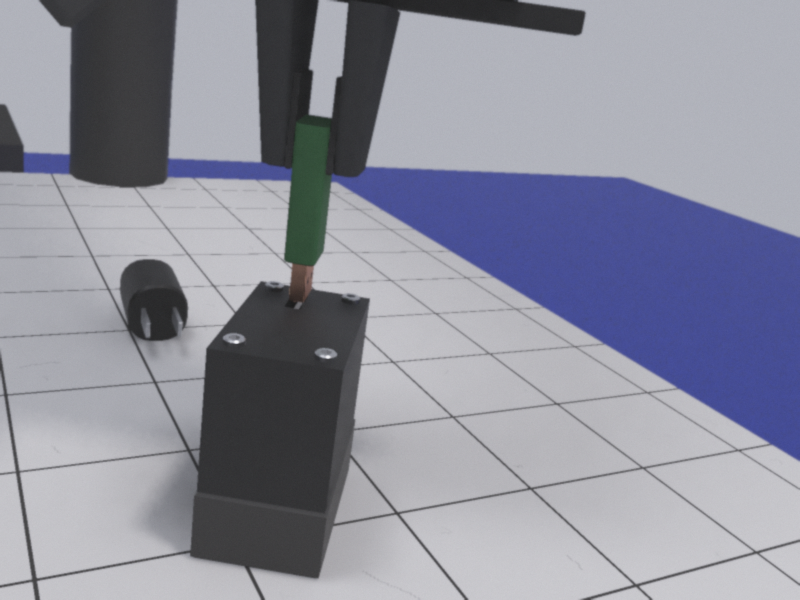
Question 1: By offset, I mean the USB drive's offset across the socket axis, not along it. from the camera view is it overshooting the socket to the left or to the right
to the right
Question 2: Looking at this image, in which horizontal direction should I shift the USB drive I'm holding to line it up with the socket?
To the left.
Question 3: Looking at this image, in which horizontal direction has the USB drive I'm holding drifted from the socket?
To the right.
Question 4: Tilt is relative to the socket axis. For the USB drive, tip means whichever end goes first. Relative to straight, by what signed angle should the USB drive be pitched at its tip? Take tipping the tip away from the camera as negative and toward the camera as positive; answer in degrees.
+2.8°
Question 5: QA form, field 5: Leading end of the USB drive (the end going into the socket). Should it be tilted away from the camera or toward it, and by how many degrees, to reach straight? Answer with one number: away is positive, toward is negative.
-2.8°
